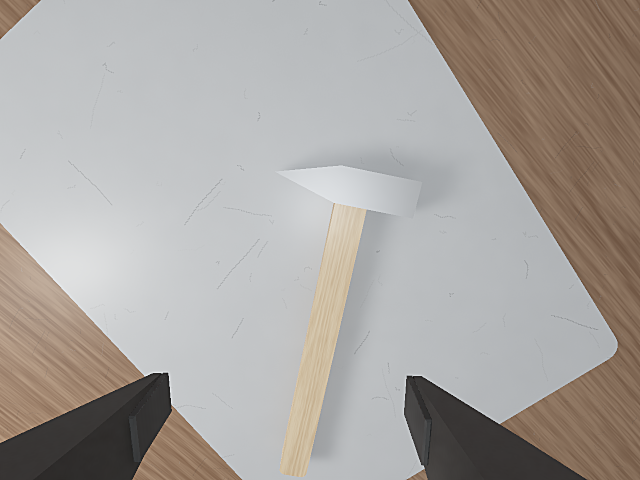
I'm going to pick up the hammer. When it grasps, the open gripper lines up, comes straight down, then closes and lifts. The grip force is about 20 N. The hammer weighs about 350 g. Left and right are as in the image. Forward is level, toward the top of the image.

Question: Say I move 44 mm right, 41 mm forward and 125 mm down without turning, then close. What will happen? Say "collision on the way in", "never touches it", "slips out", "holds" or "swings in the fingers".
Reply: holds
